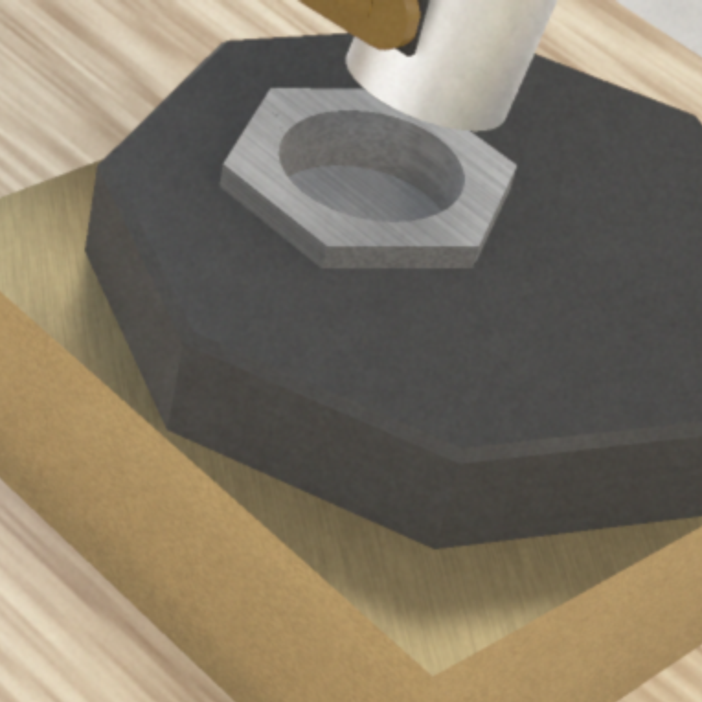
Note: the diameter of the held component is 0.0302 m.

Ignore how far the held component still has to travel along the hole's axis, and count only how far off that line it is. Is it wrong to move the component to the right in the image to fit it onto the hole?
Yes
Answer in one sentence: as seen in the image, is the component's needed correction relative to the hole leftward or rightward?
Its needed correction is leftward.
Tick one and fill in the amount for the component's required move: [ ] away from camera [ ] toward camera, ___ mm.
Toward camera, 6.0 mm
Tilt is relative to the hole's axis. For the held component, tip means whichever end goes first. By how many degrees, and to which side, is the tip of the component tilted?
8.6° to the left
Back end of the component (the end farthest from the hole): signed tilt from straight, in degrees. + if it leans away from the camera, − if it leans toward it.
9.9°
